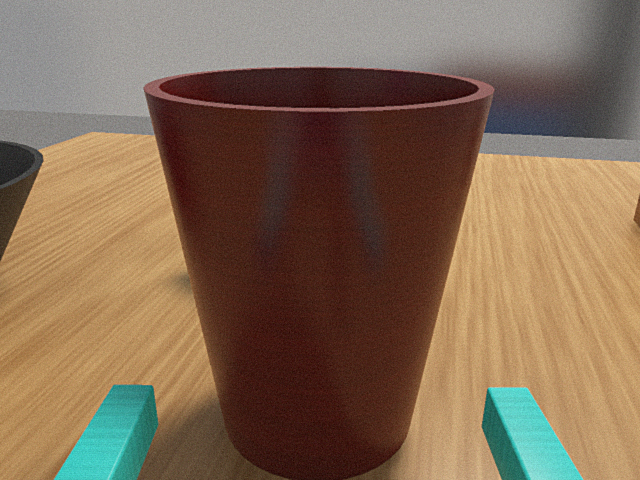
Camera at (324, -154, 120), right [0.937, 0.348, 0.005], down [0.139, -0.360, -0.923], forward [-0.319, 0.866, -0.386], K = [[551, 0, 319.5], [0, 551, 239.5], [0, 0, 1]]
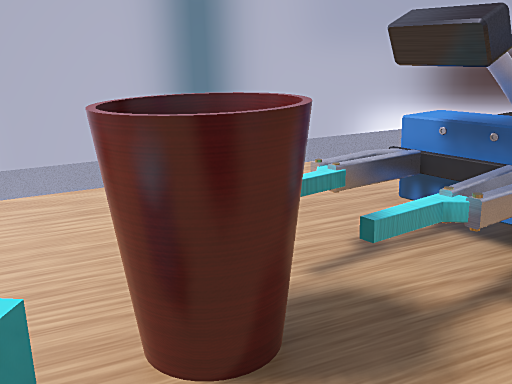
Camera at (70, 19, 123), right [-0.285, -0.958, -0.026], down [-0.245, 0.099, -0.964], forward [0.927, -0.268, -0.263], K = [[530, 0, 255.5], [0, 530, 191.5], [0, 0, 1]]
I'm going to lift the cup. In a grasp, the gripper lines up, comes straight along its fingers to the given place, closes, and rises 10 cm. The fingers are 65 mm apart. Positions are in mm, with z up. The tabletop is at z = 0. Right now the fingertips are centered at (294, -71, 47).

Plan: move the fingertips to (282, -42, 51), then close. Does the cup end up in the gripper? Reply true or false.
false

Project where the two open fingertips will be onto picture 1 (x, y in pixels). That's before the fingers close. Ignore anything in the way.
(185, 310) and (447, 312)

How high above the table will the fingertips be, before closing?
51 mm

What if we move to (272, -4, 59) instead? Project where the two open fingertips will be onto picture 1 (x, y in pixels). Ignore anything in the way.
(223, 222) and (435, 224)

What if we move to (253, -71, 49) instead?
(0, 358) and (293, 360)
